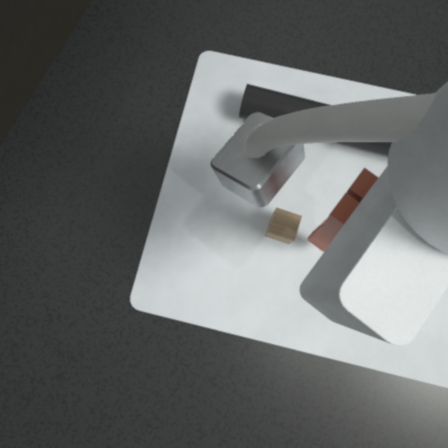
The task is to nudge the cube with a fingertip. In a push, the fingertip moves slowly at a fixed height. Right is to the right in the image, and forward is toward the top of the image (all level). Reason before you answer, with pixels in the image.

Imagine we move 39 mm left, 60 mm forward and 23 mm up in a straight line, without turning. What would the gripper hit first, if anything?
Path of the gripper's tip: (316, 241) to (275, 168)
Height above the table: 15 mm to 37 mm
After 15 mm, a finger hits the cube at (299, 225).
Answer: The cube
